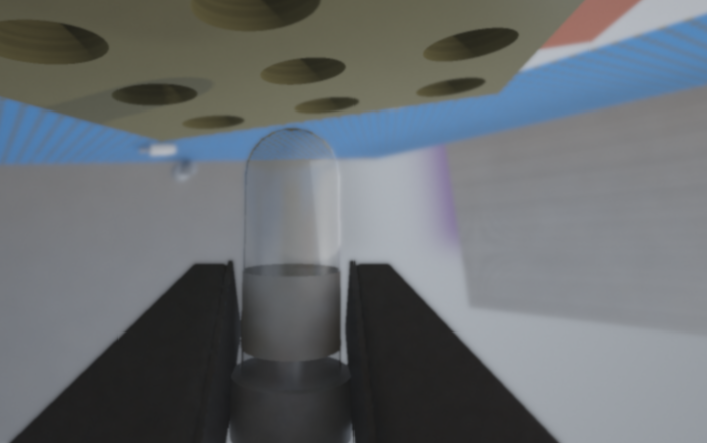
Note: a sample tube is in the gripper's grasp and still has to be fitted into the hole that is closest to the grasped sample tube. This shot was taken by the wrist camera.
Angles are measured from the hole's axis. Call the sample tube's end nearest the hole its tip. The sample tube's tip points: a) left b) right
b

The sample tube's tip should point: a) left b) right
a

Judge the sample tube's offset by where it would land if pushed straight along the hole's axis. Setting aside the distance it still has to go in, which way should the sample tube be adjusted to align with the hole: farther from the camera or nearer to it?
Farther

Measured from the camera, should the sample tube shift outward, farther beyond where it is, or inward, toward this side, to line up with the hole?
Outward

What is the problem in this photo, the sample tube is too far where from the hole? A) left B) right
A

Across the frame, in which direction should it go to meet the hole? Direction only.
right
